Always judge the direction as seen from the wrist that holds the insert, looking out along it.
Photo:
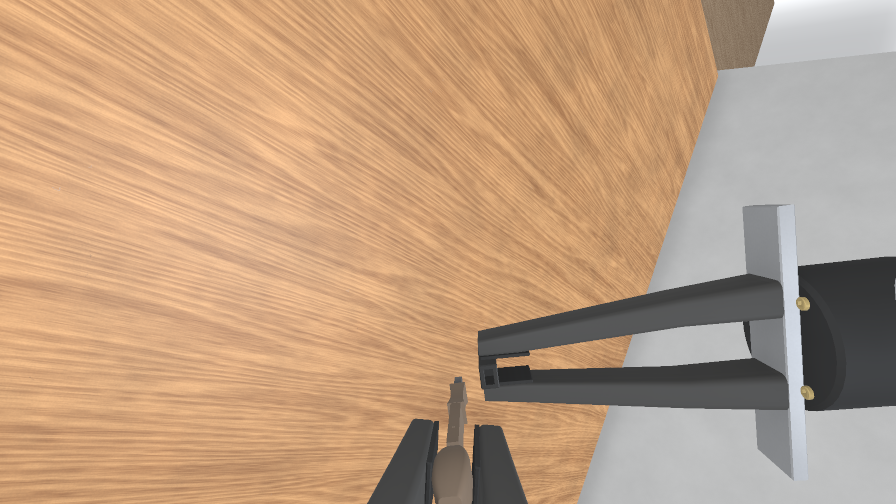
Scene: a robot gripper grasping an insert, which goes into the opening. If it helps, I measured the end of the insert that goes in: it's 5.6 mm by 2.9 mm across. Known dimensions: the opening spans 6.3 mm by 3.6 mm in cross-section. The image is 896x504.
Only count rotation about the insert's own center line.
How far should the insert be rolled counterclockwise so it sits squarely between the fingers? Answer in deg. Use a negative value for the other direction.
-12
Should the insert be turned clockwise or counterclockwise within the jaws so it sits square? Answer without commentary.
clockwise
